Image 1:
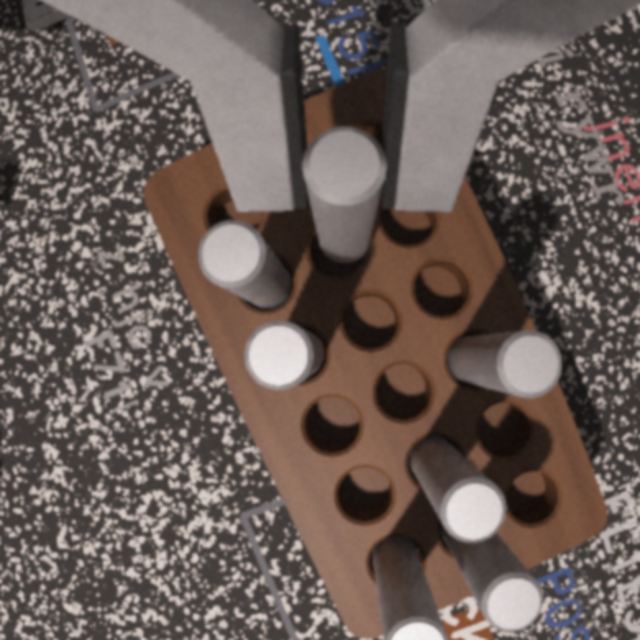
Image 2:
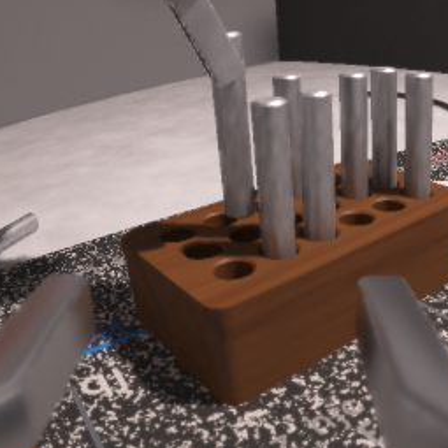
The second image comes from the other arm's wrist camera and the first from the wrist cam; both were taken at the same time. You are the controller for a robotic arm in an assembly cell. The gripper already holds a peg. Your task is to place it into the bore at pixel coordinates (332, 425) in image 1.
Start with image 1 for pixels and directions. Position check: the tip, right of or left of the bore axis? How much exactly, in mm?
right, 2.9 mm
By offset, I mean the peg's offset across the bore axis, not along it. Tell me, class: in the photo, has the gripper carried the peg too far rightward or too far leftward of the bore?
It has carried it too far rightward.
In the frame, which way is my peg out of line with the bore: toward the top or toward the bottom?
top
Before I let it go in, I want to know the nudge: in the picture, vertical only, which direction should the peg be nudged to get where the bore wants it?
Down
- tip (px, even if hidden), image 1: (344, 238)
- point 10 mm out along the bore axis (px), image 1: (331, 430)
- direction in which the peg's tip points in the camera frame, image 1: [0.00, -0.11, 0.99]
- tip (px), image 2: (240, 213)
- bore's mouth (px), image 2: (356, 217)
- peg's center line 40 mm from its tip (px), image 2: (230, 104)
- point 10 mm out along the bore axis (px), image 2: (356, 193)
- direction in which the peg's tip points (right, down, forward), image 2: [0.07, 0.90, 0.44]
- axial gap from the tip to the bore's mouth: 7.3 mm
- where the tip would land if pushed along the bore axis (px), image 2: (242, 231)
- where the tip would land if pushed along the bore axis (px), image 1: (344, 243)
